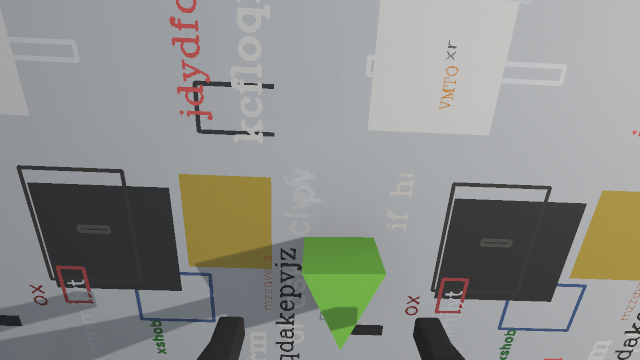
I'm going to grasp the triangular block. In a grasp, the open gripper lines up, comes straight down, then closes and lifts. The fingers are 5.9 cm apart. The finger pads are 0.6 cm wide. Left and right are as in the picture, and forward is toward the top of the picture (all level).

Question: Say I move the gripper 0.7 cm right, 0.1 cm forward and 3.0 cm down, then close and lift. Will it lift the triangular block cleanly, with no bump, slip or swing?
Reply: Yes

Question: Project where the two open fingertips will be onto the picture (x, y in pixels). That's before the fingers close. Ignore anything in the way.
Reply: [275, 270] and [408, 271]

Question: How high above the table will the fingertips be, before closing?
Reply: 1.1 cm

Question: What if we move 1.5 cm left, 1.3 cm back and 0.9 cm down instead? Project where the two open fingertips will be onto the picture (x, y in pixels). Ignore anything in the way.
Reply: [214, 334] and [365, 335]

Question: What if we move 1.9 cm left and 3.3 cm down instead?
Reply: [217, 268] and [349, 269]

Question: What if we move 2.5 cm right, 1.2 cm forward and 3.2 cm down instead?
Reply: [316, 246] and [451, 248]

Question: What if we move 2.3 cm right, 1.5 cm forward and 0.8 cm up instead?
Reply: [310, 307] and [500, 308]

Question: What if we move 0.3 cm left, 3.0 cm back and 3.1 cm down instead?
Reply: [257, 323] and [381, 324]
